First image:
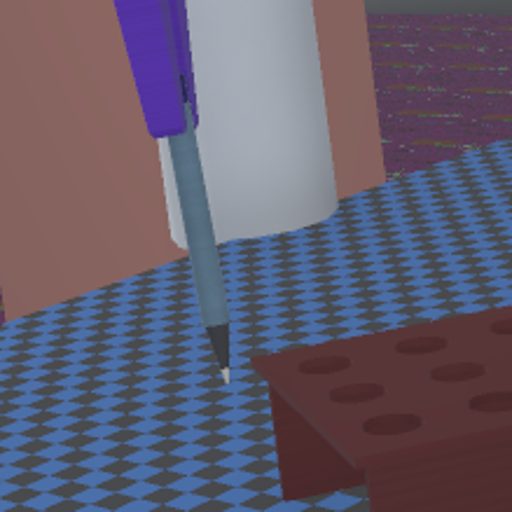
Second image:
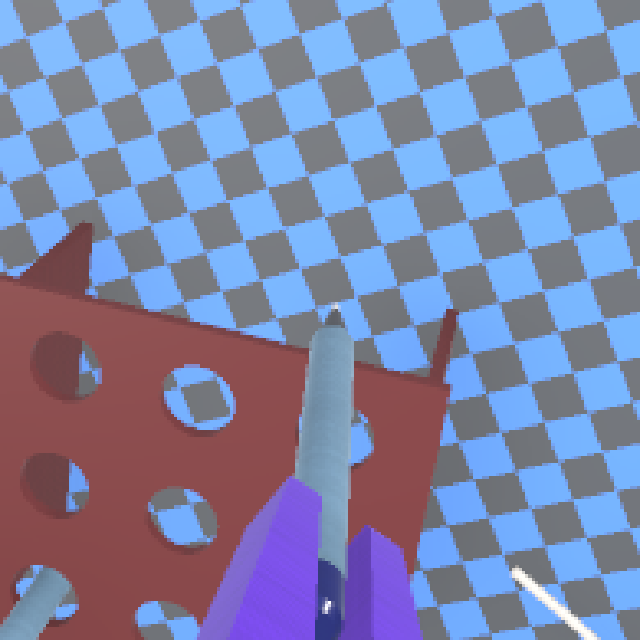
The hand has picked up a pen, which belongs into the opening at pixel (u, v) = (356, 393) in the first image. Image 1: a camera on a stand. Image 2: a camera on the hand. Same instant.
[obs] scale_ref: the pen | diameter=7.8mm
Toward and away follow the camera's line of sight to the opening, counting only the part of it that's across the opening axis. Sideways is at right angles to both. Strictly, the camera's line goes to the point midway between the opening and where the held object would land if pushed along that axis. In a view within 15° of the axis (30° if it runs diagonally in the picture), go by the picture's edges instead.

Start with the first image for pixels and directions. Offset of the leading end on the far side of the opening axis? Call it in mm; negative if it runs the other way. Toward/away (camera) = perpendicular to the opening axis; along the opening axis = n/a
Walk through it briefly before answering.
The first image: leading end at [227, 383], opening at [356, 393]
The second image: leading end at [335, 305], opening at [196, 401]
Let g be the gap along the axis, d the offset away from the first image's camera, and s the offset to the right in the first image
s ≈ -34.0 mm
In the first image it looks 6.6 mm out along the axis: 0.95 g + 0.31 d + 0.01 s = 6.6
In the second image it looks 12.2 mm across the axis (right is positive): 0.99 d + 0.13 s = 12.2
Solving: g = 1.8 mm, d = 16.8 mm
=> +16.8

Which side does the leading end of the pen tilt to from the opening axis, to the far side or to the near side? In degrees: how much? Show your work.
If it were straight, the pen would be seen about 73° from end-on
It's seen about 82° from end-on
Its tail end leans 82 - 73 = 9° to the far side, so its leading end points to the near side
=> near side, 9°

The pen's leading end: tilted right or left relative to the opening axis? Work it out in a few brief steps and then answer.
Leading end at [227, 383]
50 mm back along its center line: [193, 201]
If it were straight, that would be at [203, 203]
The difference has a component of 10.7 px left
At about 3.69 px/mm, that's 10.7 / 3.69 = 2.9 mm
Its tail end leans asin(2.9 / 50) = 3° that way, so its leading end points right
=> right
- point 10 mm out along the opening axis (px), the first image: [352, 356]
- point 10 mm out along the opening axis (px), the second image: [180, 427]
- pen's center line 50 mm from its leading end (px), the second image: [323, 456]
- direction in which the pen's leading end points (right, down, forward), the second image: [0.04, -0.28, 0.96]
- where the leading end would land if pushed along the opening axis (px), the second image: [337, 301]
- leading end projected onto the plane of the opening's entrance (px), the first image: [228, 389]
